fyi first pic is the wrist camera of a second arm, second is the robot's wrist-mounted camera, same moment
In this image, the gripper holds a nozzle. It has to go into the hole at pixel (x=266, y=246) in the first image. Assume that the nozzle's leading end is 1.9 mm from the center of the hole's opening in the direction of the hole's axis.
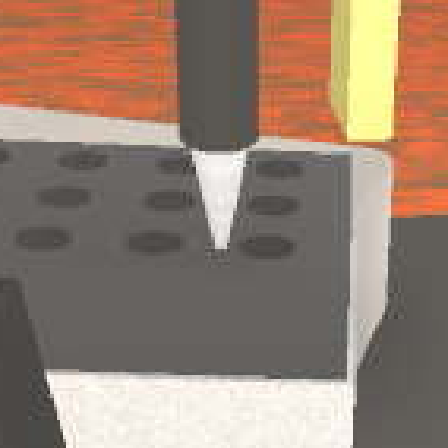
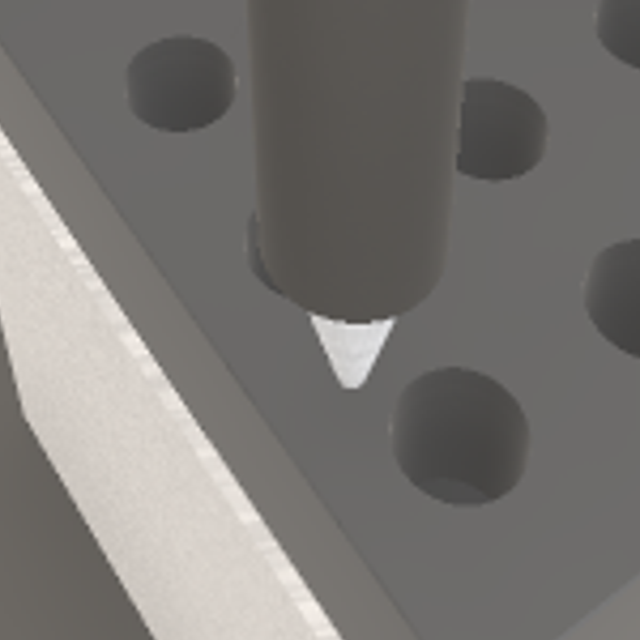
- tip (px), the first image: [221, 247]
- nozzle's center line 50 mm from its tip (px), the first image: [216, 4]
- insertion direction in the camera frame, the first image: [-0.05, 0.85, 0.53]
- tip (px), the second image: [351, 376]
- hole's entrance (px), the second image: [459, 434]
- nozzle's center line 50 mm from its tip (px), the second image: [356, 40]
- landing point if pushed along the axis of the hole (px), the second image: [351, 386]
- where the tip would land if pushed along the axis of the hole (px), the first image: [221, 255]
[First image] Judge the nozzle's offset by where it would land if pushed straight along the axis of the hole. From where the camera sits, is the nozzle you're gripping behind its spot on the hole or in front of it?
In front
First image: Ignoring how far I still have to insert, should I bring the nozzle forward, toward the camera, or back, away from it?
I should bring it back.
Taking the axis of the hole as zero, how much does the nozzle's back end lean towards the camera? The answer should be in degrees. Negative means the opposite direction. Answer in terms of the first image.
0
